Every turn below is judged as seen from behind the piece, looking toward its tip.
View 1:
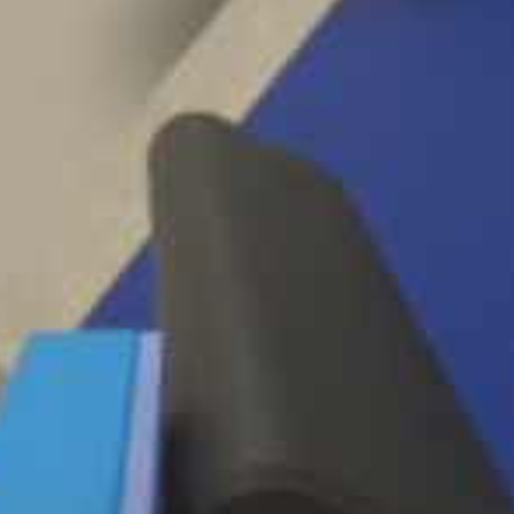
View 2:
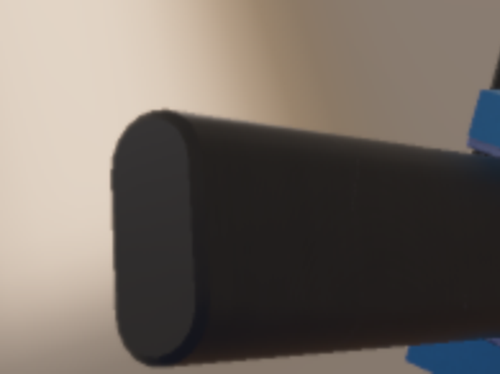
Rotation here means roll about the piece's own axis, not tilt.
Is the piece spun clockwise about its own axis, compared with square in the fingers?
yes
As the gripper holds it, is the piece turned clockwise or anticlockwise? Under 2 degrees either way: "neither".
clockwise
